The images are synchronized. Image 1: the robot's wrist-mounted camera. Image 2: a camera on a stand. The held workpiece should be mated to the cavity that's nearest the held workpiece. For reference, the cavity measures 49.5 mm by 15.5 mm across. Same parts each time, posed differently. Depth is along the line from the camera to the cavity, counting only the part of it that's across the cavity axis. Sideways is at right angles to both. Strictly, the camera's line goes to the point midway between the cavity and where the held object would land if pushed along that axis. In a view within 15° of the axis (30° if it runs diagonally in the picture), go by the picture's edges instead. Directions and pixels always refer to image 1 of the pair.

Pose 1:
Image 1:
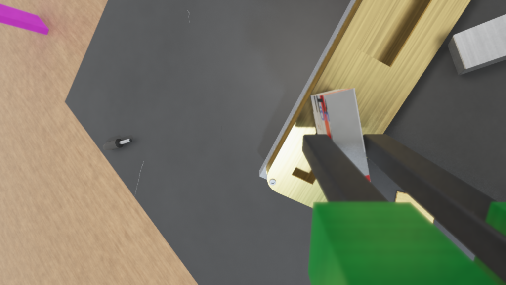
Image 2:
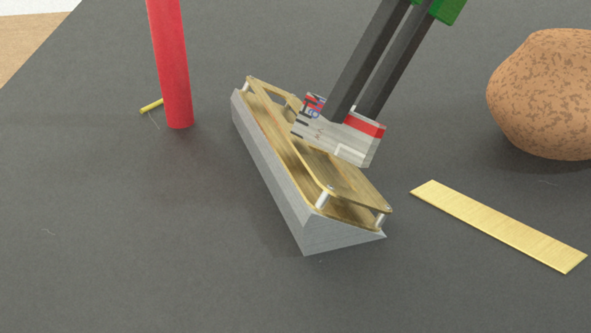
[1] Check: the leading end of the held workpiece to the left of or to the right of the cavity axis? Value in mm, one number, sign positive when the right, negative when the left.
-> 3

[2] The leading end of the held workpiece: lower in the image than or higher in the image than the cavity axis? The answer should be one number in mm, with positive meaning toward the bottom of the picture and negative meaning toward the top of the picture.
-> -10

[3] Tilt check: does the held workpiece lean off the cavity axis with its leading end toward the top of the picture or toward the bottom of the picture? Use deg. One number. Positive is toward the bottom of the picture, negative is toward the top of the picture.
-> 9
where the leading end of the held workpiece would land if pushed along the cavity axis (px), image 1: (327, 131)

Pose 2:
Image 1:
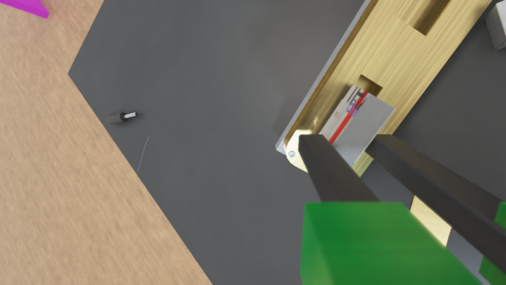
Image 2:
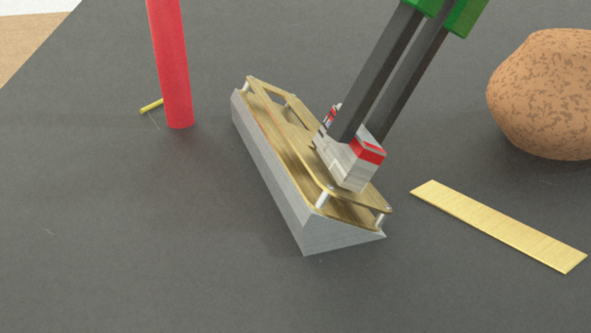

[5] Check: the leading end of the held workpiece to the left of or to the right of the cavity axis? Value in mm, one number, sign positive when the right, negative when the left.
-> -6

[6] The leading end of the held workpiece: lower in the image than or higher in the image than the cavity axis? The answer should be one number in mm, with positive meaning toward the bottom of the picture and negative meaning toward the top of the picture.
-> 5

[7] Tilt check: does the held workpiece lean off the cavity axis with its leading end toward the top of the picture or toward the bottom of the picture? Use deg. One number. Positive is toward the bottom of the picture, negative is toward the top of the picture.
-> -3
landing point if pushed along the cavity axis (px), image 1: (335, 126)

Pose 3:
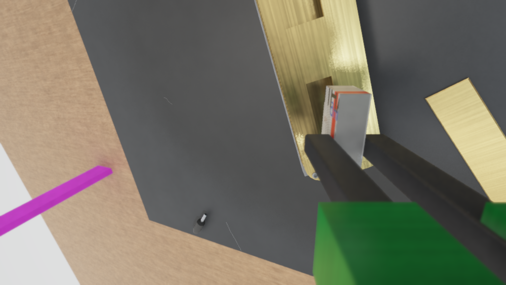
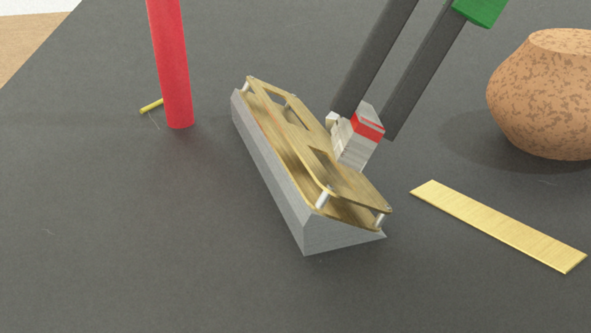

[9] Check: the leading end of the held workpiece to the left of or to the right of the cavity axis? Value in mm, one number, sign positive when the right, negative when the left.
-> 1

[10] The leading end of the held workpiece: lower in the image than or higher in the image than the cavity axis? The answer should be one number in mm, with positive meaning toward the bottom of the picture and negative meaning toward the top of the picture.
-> 3

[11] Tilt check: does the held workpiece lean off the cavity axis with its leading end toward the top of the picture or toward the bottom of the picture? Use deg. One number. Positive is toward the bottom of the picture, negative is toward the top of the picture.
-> -2
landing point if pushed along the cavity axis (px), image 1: (328, 123)

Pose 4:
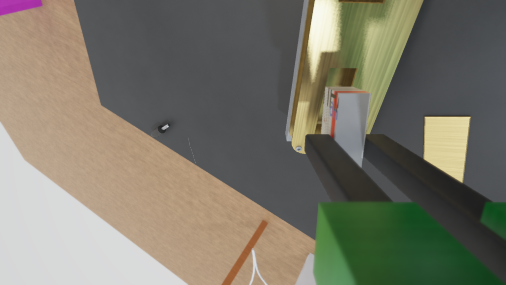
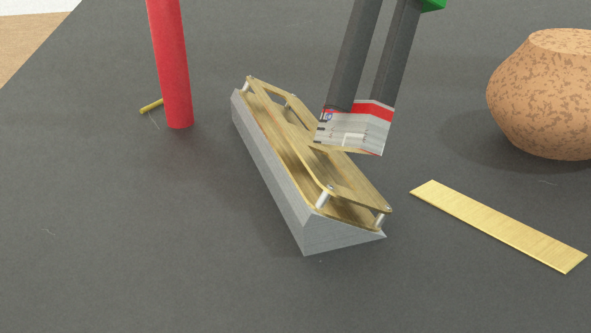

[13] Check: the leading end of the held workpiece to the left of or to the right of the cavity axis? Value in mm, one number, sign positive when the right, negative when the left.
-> -5

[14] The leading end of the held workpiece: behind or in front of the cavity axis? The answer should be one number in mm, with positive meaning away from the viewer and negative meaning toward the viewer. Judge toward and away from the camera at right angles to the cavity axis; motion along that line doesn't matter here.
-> 4

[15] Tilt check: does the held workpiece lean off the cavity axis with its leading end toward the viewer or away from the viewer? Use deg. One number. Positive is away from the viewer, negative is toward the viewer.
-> 21
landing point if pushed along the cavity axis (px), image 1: (328, 114)

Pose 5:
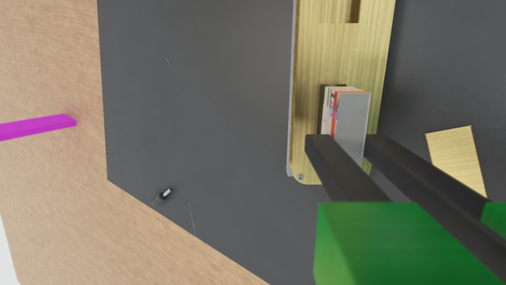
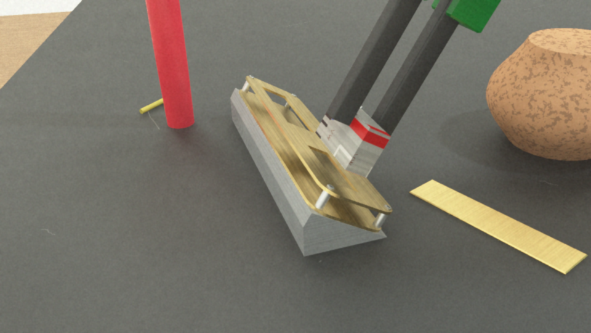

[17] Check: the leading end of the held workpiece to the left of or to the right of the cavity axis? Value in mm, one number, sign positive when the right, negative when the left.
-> 0

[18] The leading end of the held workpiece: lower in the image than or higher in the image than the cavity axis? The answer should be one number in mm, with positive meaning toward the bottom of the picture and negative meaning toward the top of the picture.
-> 0

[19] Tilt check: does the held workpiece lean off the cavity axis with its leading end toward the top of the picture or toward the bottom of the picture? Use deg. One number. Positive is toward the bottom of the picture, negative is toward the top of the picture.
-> 0
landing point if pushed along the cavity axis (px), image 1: (329, 125)
